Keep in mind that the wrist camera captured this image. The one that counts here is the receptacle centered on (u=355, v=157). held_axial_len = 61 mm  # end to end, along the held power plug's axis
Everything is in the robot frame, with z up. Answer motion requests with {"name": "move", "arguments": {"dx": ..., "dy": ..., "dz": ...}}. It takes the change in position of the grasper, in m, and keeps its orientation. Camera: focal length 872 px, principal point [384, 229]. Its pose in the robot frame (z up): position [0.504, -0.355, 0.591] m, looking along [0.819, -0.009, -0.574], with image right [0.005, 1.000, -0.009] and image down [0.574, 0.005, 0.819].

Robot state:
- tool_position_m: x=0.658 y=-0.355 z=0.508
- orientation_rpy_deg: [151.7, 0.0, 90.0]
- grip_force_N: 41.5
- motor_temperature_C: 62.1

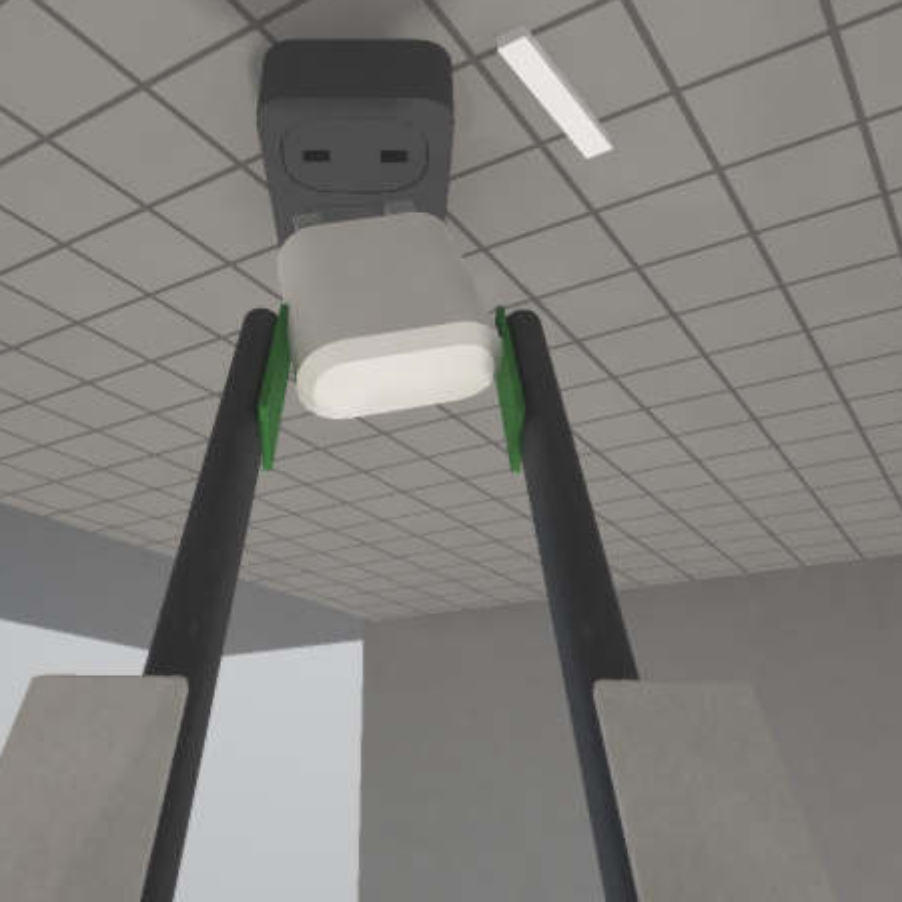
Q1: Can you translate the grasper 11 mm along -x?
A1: {"name": "move", "arguments": {"dx": -0.011, "dy": 0.000, "dz": 0.000}}

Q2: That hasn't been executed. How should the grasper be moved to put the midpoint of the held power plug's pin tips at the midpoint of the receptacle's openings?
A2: {"name": "move", "arguments": {"dx": 0.021, "dy": -0.001, "dz": -0.035}}
